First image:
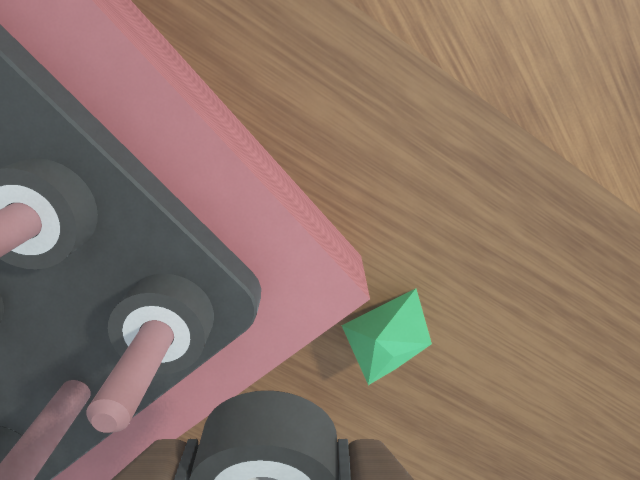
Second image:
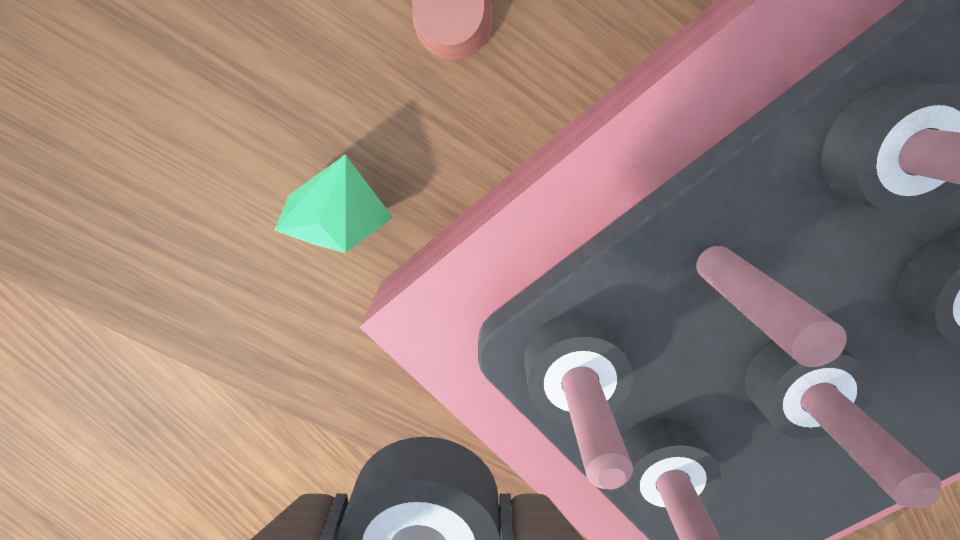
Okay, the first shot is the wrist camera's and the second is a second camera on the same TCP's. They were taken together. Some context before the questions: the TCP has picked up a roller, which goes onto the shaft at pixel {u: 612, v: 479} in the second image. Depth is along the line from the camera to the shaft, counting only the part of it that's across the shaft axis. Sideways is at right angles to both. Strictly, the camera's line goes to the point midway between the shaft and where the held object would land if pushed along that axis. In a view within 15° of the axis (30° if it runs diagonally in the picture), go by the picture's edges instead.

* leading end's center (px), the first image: [270, 434]
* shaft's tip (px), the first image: [104, 423]
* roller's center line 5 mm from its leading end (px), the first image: [268, 456]
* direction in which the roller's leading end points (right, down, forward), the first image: [0.00, -0.48, 0.88]
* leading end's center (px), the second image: [426, 496]
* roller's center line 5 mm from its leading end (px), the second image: [423, 516]
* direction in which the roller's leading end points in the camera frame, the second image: [0.00, -0.27, 0.96]
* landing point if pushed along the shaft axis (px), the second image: [428, 481]
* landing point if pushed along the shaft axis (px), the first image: [272, 421]
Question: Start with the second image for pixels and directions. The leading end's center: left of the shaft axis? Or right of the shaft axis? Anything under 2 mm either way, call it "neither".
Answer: left
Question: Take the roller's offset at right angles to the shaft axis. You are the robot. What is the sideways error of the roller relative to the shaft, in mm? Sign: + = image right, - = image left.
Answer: -36 mm
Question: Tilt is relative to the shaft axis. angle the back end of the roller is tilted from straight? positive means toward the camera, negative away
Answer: +6°
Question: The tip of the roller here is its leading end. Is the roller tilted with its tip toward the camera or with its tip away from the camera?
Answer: It's tilted 6° with its tip away from the camera.
